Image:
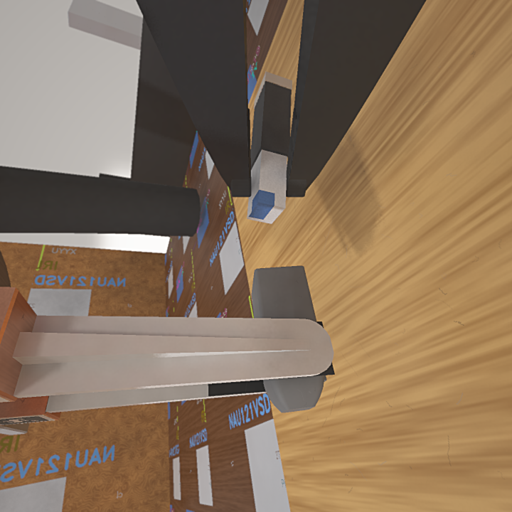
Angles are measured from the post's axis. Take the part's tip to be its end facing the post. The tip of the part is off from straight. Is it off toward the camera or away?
away
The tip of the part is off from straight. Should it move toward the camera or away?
toward
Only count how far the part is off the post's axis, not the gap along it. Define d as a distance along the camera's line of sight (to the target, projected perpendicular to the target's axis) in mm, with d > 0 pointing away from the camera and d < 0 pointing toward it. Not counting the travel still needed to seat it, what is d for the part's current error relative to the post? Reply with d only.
2.9
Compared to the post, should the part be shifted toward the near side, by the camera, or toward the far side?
Toward the near side, 2.9 mm.
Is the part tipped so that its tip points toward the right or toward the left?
Its tip points toward the left.
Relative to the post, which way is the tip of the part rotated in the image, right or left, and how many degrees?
Left, 10 degrees
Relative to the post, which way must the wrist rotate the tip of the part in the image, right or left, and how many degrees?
Right, 10 degrees
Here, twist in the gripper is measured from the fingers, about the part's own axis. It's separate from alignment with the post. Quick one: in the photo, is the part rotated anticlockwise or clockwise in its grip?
It's rotated anticlockwise in its grip.
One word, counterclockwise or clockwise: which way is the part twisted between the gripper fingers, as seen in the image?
counterclockwise
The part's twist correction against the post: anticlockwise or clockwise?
The twist correction is clockwise.
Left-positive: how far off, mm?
-5.7 mm
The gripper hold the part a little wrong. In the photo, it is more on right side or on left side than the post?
Right side
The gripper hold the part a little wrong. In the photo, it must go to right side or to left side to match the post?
Left side
